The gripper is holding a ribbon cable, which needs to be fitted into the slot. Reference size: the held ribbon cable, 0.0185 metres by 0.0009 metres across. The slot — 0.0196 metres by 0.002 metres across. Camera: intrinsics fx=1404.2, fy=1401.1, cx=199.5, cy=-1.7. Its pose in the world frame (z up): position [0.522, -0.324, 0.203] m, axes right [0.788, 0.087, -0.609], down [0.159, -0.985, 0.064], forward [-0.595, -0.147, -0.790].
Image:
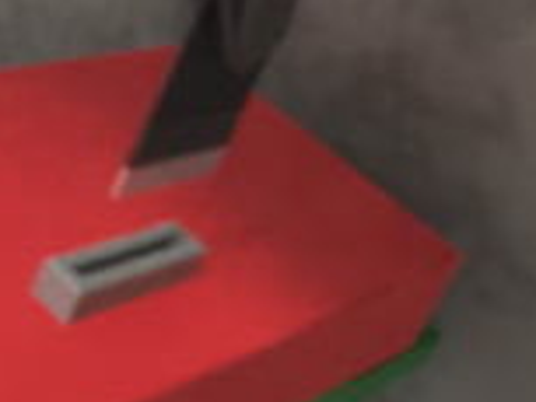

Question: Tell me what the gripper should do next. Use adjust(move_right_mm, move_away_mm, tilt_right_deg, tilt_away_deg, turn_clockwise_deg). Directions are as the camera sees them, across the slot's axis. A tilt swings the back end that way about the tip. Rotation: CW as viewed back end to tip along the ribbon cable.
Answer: adjust(0.0, 0.0, 0, 0, 0)
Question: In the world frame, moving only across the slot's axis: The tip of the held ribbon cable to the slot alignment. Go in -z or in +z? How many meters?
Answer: 0.0000 m
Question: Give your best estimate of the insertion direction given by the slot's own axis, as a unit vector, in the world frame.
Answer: [-0.39, -0.92, 0.00]
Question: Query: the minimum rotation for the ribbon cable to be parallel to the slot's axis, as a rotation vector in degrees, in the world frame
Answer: [0, 0, 0]
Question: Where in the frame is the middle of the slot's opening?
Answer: (130, 253)
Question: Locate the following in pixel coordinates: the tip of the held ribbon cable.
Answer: (164, 183)
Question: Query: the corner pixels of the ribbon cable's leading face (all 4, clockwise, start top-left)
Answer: (110, 194), (208, 168), (213, 172), (115, 199)
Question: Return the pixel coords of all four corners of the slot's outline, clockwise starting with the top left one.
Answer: (70, 265), (175, 232), (186, 242), (81, 276)
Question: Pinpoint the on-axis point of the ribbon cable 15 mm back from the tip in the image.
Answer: (213, 78)
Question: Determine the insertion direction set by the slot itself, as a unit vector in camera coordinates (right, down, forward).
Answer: [-0.39, 0.85, 0.37]
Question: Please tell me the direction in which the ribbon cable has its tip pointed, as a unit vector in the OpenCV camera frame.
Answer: [-0.39, 0.85, 0.37]
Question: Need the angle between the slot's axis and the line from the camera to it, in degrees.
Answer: 58°
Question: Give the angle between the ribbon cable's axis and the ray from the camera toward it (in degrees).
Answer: 61°
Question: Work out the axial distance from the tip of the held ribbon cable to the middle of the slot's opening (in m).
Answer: 0.0107 m
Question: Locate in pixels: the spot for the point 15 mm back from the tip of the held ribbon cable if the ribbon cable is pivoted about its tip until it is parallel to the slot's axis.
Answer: (213, 78)
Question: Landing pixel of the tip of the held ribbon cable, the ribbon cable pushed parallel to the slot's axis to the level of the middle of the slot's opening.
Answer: (130, 253)
